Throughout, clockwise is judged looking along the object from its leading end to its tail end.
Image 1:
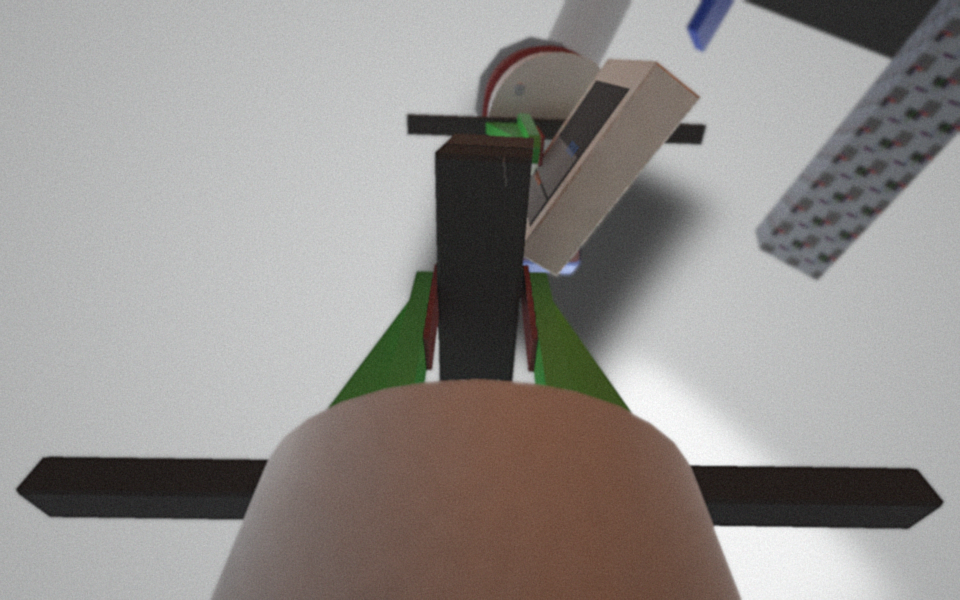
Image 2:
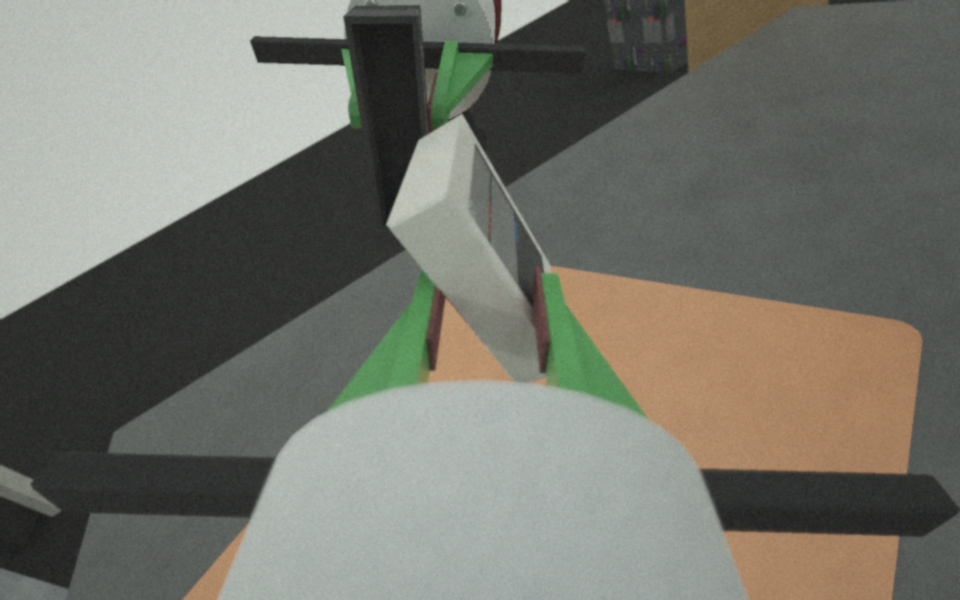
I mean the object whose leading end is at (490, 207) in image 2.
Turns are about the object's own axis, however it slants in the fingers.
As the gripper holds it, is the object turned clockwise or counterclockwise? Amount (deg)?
Clockwise, 30.5°
